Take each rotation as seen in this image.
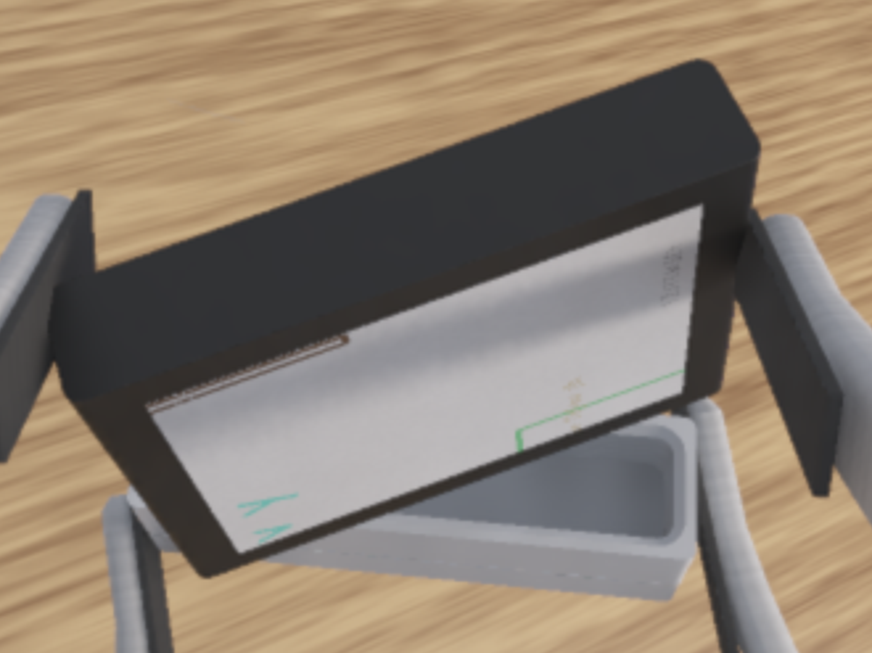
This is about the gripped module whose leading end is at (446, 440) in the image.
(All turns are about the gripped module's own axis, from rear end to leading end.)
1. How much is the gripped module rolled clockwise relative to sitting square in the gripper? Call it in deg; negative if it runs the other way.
-21
